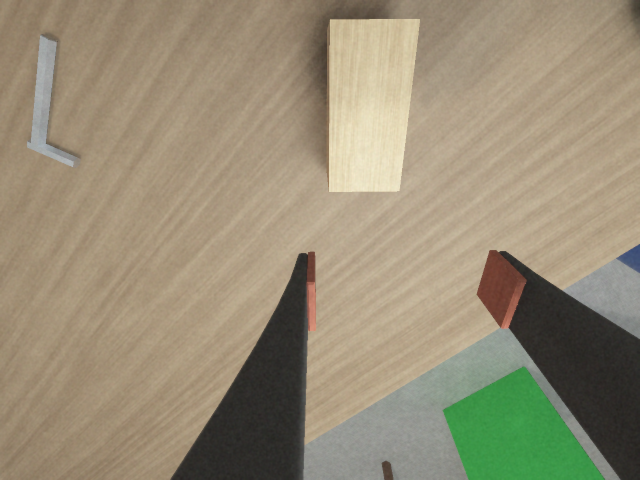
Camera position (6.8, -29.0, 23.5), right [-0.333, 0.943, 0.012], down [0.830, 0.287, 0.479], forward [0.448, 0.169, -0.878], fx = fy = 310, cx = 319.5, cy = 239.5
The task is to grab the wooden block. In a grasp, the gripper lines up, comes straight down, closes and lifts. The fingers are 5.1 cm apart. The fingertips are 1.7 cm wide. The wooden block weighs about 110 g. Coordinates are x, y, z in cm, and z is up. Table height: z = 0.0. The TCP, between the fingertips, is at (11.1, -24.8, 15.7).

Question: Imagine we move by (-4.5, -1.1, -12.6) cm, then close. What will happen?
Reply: It's held firmly, and lifts cleanly.

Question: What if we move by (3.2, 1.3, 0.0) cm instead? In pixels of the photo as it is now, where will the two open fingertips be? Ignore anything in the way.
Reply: (320, 353) and (462, 351)

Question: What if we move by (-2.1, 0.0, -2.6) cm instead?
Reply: (334, 185) and (480, 183)

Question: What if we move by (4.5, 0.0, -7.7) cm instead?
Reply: (290, 258) and (377, 257)

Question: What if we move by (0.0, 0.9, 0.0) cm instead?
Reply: (343, 282) and (507, 280)
